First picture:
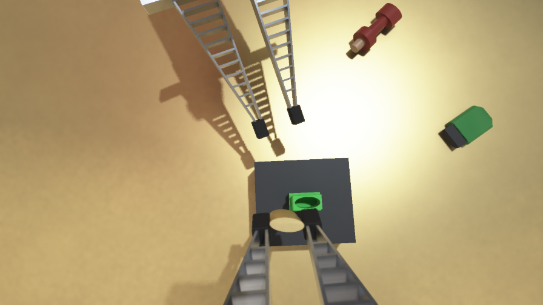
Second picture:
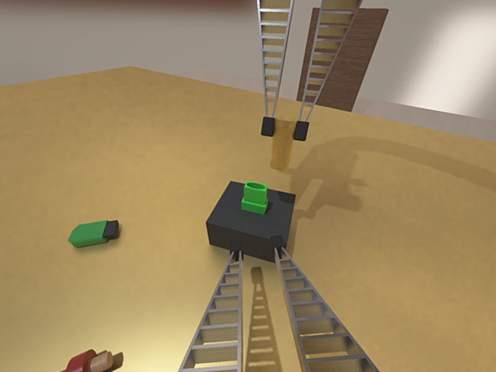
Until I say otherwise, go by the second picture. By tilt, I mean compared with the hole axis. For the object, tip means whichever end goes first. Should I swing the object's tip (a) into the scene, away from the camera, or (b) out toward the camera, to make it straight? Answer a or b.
a

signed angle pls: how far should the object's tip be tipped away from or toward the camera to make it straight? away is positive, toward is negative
+2°

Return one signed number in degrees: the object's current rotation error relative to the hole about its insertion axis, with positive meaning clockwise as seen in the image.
6

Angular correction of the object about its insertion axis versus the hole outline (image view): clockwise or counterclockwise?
counterclockwise

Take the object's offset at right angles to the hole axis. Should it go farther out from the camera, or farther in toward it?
Farther in toward the camera, 3.7 mm.

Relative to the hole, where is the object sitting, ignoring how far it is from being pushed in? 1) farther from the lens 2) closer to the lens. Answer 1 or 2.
1

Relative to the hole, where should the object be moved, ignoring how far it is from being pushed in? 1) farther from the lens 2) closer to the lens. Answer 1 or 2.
2

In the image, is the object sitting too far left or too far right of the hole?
Right

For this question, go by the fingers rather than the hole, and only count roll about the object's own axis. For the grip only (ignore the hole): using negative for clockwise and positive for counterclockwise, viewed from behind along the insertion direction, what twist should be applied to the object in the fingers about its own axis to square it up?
9°

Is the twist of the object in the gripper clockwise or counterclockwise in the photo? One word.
clockwise

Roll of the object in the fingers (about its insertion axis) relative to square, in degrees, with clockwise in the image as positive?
9°
